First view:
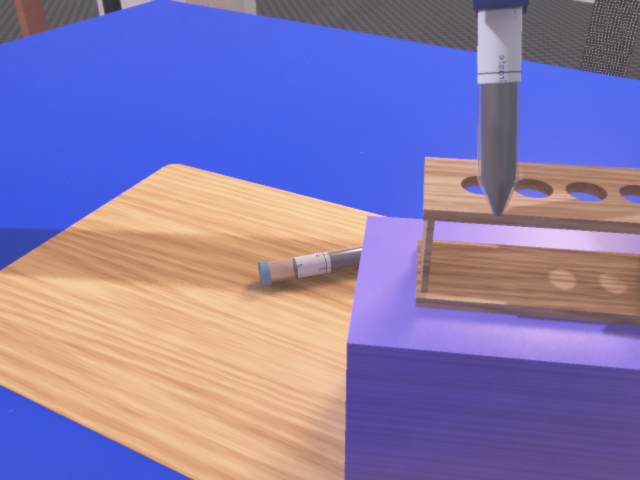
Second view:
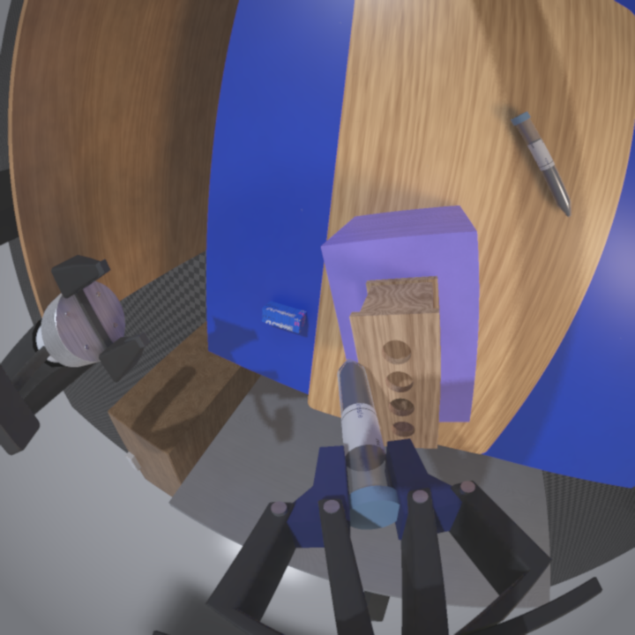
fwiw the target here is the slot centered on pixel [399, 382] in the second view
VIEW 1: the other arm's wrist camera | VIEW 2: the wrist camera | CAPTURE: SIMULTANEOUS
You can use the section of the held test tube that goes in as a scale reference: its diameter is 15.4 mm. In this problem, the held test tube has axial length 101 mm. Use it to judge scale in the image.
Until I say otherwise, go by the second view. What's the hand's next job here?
Tilt the held test tube's rear end 17° to the left and 12° further from the camera, pivoting on its tip. Move the held test tube 31.7 mm to the right and 6.7 mm further from the camera. Then slide it straight in.
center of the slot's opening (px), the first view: [532, 188]
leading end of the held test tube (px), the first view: [498, 215]
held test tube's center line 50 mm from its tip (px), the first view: [499, 82]
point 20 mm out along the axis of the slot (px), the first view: [541, 144]
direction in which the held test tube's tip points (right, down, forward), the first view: [0.05, 0.98, 0.21]
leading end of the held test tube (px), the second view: [349, 361]
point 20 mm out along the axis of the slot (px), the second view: [394, 406]
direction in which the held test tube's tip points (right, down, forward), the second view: [0.01, -0.36, 0.93]
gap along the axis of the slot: 2.1 mm
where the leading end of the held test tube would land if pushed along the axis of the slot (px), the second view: [350, 359]
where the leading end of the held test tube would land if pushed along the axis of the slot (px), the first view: [497, 219]
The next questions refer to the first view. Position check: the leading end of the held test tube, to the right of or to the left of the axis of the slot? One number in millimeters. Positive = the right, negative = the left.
-11.5
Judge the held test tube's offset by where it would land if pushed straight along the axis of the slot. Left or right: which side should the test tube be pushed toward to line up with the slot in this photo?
right
